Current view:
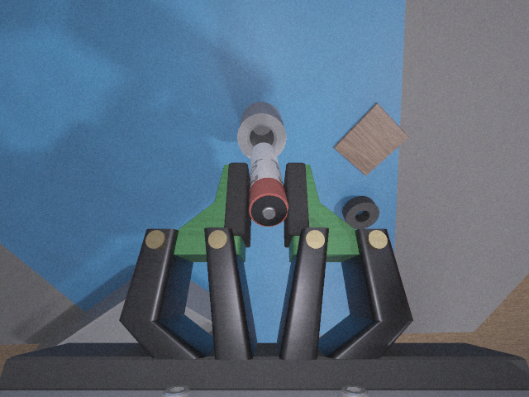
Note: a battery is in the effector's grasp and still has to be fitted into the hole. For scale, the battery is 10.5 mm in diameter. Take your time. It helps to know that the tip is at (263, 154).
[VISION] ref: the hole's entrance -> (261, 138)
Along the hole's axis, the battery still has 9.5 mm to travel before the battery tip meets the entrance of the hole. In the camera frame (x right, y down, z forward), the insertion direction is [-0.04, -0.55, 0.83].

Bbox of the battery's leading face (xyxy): [251, 142, 275, 165]
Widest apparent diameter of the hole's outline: 25 px
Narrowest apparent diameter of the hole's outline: 24 px
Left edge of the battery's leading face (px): (251, 155)
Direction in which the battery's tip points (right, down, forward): [-0.06, -0.51, 0.86]
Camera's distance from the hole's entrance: 10.9 cm
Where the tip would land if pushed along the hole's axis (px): (263, 146)
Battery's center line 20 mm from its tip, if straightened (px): (264, 176)
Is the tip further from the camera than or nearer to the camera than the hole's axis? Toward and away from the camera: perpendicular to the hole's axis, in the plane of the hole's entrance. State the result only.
Further
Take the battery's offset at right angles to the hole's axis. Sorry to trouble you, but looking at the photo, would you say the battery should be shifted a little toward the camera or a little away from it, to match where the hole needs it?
toward
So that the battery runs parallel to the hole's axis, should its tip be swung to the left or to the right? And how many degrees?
Right, 1°
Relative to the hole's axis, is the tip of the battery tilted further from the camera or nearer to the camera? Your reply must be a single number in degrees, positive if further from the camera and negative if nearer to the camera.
+3
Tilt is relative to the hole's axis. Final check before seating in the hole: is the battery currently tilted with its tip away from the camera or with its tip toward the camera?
It is tilted with its tip 3° away from the camera.
